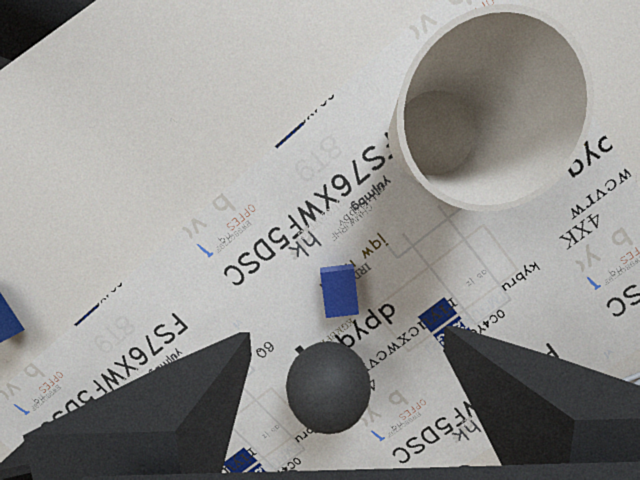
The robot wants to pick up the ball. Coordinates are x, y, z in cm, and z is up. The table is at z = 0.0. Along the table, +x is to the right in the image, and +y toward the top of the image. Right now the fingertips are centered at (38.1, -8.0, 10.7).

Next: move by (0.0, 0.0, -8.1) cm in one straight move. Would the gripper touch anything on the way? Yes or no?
No

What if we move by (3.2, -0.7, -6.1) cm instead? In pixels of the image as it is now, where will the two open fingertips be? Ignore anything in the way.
(323, 305) and (459, 301)

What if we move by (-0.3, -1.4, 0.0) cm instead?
(244, 372) and (433, 367)

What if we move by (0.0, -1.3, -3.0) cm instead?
(263, 338) and (420, 334)
